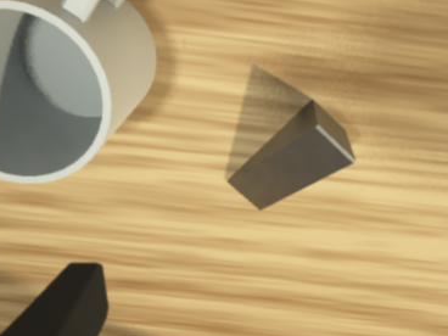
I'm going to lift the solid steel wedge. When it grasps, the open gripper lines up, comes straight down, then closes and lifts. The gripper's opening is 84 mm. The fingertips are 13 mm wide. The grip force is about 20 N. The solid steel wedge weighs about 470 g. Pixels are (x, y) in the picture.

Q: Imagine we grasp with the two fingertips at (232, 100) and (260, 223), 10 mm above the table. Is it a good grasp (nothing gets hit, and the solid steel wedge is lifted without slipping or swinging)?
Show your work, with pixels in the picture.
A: Way in: clear.
The fingers overlap it by 9 mm from their tips.
They meet a corner or a slope.
That's too steep for friction to hold.
Answer: No.
